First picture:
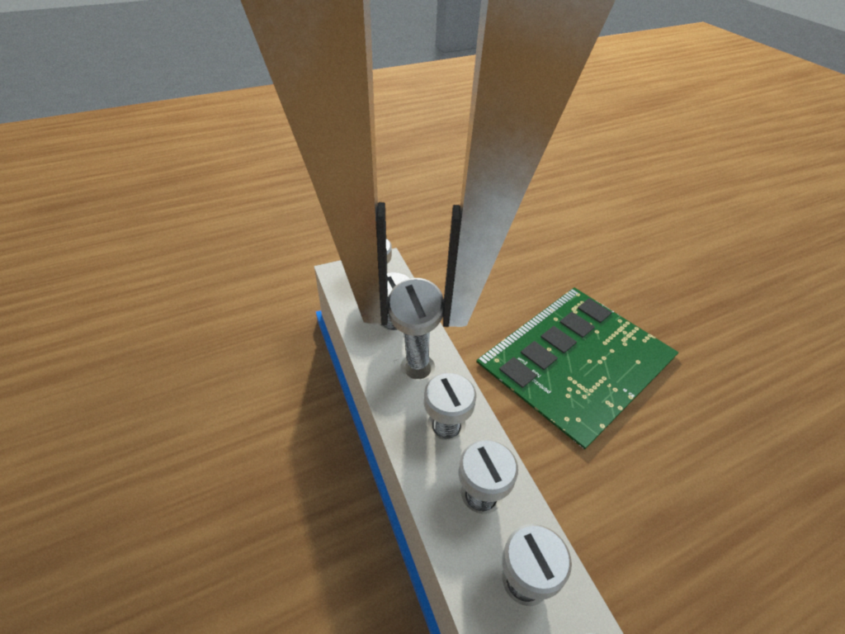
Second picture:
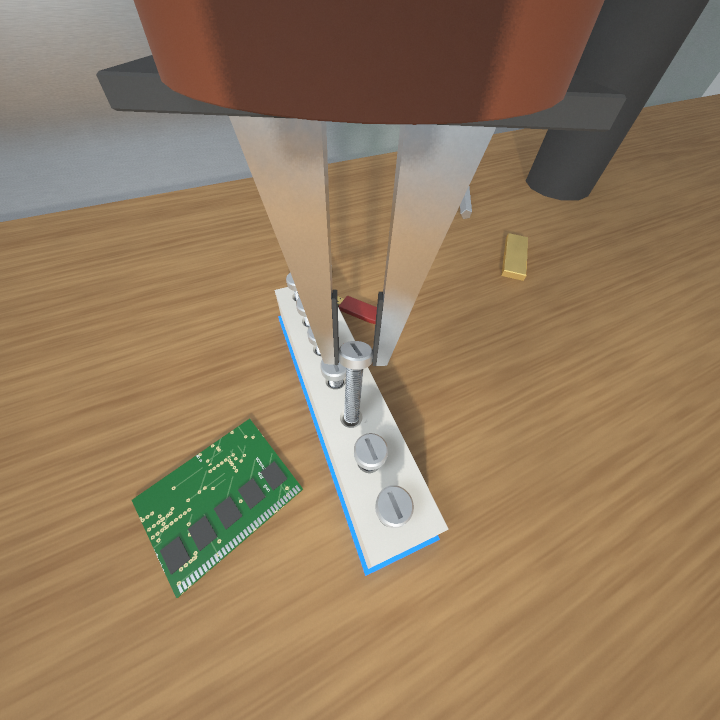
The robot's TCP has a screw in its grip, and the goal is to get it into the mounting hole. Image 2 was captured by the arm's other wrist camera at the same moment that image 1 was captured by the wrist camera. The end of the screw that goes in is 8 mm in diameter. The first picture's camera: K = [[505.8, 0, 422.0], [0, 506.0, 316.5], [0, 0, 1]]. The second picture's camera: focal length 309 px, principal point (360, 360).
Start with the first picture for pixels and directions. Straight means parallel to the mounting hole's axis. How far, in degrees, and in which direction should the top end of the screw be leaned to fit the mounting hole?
2° to the right
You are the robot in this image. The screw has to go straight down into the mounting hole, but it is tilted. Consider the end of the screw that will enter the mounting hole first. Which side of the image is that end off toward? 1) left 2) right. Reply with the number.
2
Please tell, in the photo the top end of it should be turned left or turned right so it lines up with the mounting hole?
right
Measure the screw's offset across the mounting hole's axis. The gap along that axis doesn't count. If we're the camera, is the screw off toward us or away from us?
away from us
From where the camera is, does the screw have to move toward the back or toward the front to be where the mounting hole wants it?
front
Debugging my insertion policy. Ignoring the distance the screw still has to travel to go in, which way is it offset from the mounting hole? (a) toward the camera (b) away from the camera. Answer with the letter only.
b
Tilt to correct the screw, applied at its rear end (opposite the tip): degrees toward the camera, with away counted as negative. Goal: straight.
-19°
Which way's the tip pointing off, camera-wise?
Away from the camera.
